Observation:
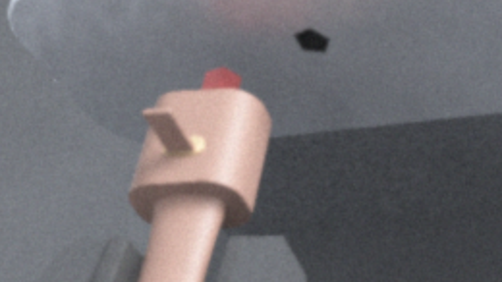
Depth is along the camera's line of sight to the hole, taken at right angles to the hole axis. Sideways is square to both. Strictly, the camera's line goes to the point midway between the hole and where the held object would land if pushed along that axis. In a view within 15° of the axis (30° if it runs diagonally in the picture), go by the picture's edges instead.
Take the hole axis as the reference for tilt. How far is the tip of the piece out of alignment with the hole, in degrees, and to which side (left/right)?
3 degrees, left
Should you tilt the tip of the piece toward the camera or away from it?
toward
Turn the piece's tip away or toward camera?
toward
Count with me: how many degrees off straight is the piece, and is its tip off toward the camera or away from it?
2 degrees, away from the camera.
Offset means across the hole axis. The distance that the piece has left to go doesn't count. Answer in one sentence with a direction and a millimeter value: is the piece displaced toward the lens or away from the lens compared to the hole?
It is displaced 5.2 mm away from the lens.
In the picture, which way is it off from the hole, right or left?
left
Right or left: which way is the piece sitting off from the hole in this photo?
left
